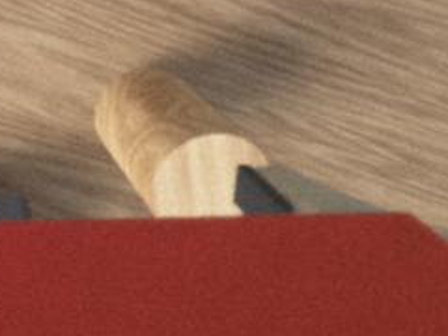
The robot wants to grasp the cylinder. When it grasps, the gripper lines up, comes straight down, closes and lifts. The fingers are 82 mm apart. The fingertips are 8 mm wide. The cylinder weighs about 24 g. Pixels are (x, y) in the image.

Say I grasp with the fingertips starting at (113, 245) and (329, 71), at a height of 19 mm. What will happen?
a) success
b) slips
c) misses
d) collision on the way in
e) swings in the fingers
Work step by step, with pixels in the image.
Way in: clear.
The fingers overlap it by 31 mm from their tips.
They meet a corner or a slope.
That's too steep for friction to hold.
Answer: b
